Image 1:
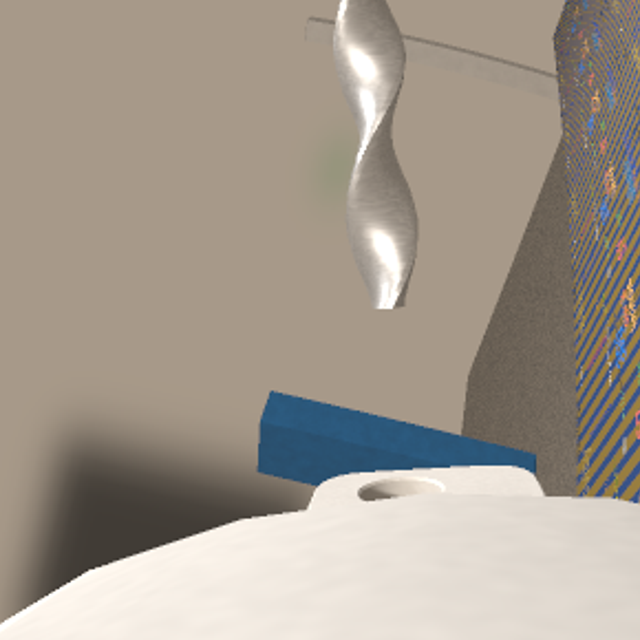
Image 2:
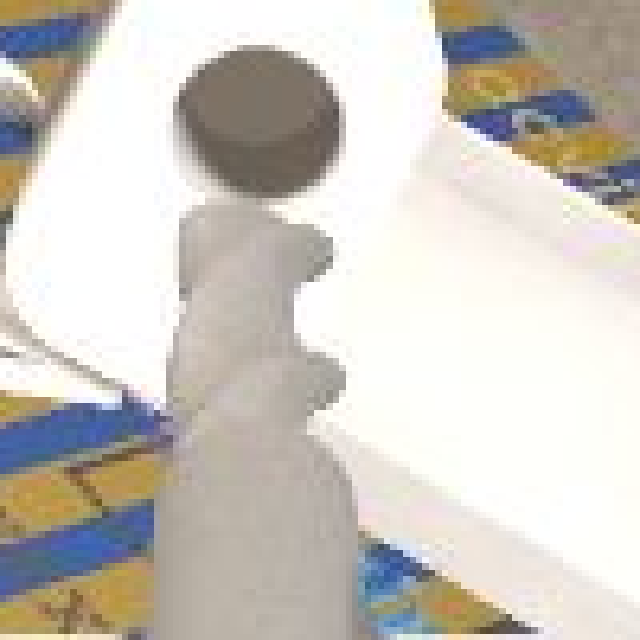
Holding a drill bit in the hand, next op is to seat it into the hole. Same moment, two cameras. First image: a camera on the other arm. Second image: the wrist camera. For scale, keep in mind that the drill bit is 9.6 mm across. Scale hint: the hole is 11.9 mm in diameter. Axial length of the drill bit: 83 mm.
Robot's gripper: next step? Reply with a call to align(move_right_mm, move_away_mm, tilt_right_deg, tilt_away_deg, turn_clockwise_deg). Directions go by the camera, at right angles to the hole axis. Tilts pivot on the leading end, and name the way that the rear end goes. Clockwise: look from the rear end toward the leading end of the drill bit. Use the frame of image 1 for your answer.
align(0.0, 0.0, 0, 0, 0)
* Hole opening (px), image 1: (401, 490)
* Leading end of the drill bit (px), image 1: (388, 306)
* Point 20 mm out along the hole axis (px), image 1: (391, 350)
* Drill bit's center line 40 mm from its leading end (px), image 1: (367, 22)
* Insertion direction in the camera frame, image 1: [0.07, 0.95, 0.31]
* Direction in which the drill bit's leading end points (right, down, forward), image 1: [0.07, 0.95, 0.31]
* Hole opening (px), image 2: (255, 135)
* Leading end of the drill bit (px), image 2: (255, 242)
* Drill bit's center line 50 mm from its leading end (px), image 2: (255, 540)
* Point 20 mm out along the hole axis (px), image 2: (255, 215)
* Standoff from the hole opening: 26 mm
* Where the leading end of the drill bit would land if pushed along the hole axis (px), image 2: (255, 135)
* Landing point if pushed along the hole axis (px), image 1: (401, 490)
